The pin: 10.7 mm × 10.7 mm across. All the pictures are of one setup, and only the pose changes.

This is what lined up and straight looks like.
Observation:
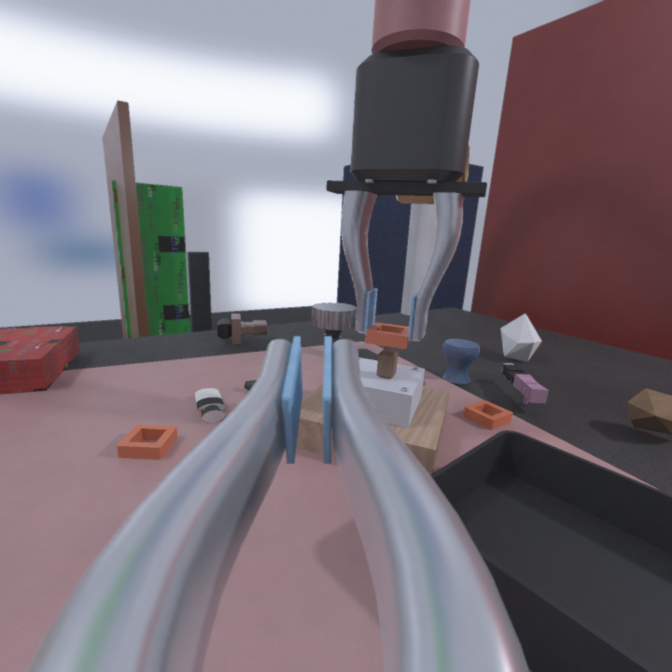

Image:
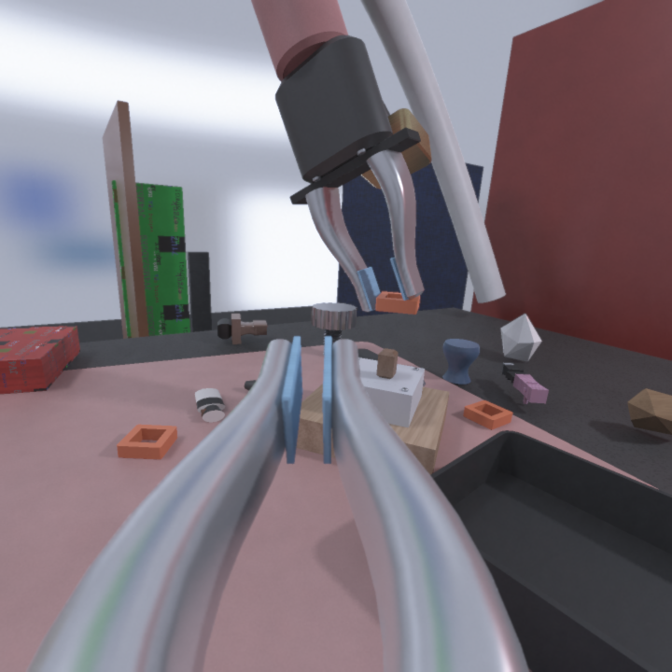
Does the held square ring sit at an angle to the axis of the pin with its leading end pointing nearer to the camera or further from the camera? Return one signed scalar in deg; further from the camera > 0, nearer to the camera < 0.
1
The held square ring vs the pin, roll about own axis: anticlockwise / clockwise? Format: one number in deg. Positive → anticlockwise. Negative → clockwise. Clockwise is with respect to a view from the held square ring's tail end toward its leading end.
5
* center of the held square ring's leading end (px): (397, 308)
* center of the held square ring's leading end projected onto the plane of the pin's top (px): (394, 346)
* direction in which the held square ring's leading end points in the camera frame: [-0.03, 0.95, 0.30]
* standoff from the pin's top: 25.7 mm

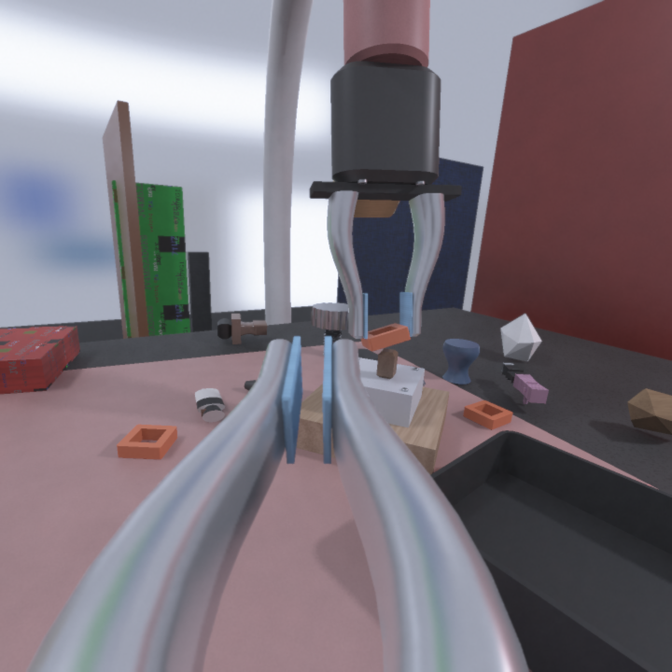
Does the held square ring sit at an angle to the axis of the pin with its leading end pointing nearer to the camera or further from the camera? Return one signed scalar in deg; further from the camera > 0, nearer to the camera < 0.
-3
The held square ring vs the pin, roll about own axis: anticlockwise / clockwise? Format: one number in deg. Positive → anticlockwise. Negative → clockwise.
31
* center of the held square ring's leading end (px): (385, 342)
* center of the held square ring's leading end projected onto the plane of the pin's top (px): (384, 351)
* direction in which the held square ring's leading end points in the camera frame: [0.27, 0.95, 0.17]
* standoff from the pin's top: 5.6 mm

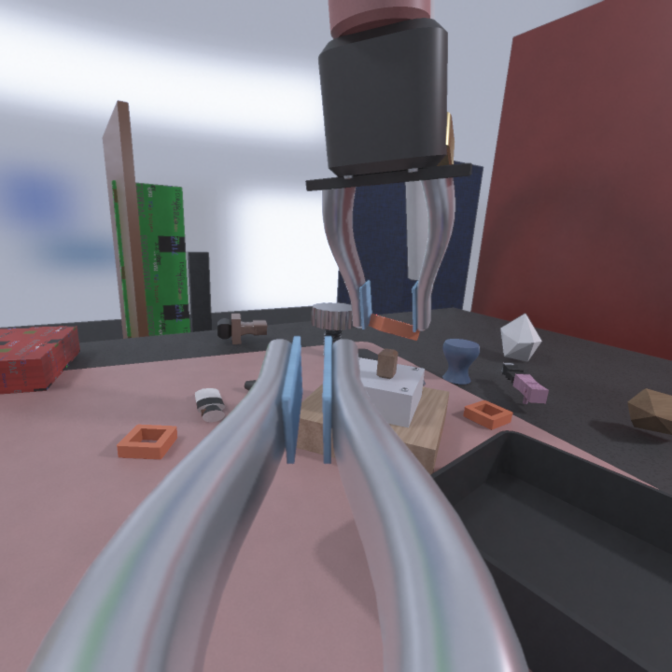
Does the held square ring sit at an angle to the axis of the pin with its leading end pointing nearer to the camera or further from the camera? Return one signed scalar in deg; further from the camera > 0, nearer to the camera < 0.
-11
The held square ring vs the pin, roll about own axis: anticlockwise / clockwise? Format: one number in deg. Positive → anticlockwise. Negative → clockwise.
32
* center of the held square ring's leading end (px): (391, 332)
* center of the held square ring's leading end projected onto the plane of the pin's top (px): (389, 350)
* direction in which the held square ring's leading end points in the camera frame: [-0.27, 0.96, 0.12]
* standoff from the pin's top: 11.8 mm
